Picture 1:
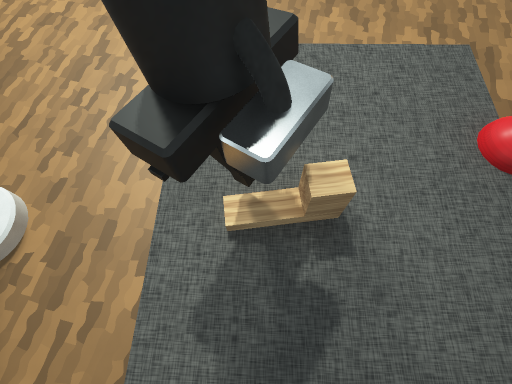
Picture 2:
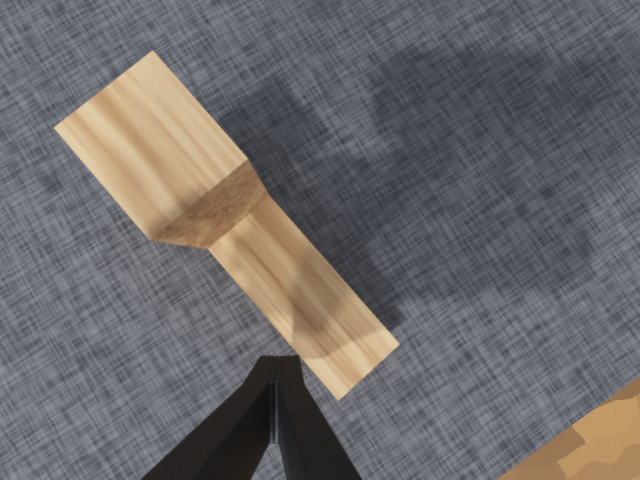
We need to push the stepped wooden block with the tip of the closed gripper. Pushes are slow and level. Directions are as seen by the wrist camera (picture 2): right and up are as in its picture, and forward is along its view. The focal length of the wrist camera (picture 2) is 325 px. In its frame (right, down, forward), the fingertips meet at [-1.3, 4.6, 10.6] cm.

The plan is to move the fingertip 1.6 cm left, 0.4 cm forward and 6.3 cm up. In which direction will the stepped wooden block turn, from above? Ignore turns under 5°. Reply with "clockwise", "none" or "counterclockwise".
none

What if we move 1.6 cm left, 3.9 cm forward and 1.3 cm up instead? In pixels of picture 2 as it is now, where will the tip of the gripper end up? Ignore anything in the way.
[255, 313]

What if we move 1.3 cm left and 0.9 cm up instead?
[239, 354]

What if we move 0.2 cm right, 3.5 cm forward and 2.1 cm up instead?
[295, 298]

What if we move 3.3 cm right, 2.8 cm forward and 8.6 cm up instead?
[367, 144]

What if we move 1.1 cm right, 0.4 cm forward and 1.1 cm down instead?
[312, 411]
